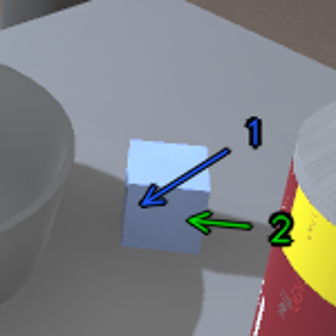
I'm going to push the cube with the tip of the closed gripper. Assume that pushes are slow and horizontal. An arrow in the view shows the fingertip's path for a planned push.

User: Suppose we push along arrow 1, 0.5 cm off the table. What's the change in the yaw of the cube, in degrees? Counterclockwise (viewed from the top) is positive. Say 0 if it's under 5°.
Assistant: 36

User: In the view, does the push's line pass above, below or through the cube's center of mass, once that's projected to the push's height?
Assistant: Above it

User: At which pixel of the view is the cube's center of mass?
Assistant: [164, 196]

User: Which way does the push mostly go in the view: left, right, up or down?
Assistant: left

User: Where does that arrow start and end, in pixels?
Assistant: From [227, 150] to [143, 203]
